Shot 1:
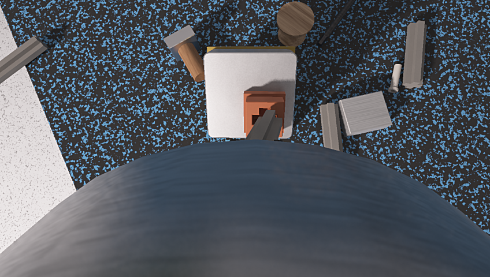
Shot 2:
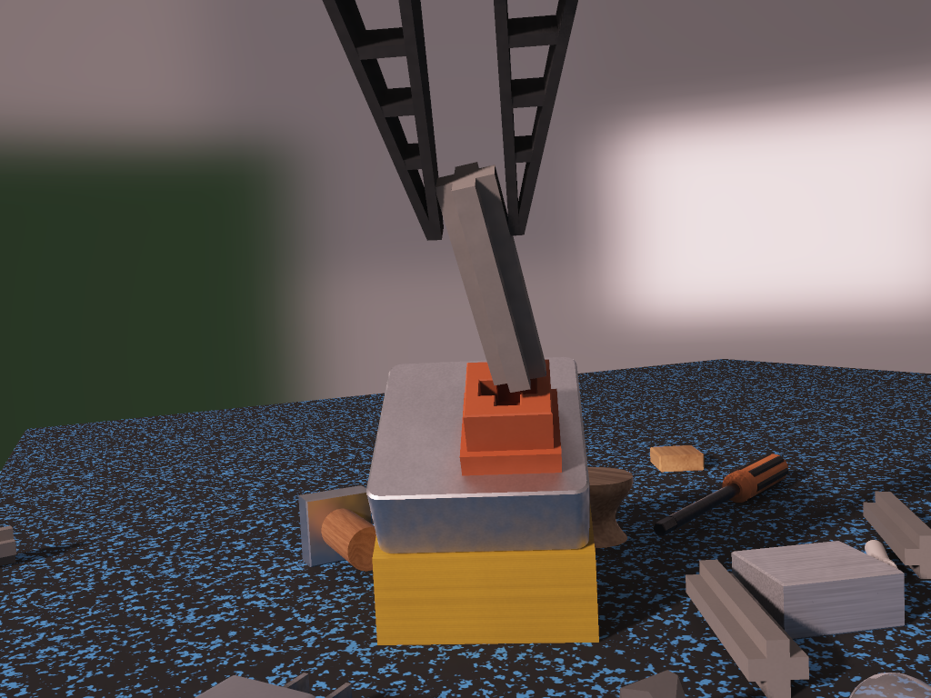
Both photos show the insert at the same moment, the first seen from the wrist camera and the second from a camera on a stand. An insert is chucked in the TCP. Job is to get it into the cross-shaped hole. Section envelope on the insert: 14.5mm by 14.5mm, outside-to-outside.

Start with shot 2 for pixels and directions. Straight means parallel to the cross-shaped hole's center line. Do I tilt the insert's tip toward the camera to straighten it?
No.

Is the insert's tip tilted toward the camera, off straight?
Yes.

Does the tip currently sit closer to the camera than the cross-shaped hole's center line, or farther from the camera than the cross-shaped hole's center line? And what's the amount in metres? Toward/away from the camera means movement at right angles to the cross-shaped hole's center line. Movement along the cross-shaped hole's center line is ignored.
Farther, 0.0002 m
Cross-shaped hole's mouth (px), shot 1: [264, 120]
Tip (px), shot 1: [270, 121]
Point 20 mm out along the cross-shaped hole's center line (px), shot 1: [265, 131]
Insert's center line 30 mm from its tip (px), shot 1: [263, 137]
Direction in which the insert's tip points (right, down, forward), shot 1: [0.20, -0.34, 0.92]
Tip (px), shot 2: [520, 374]
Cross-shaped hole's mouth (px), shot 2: [507, 386]
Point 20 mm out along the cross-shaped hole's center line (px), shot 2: [503, 327]
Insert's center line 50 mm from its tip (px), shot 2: [474, 212]
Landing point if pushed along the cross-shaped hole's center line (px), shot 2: [520, 384]
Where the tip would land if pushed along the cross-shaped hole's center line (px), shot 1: [270, 119]

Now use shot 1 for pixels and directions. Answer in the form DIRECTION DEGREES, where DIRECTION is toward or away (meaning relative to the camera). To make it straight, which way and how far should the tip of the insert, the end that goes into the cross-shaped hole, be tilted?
toward 3
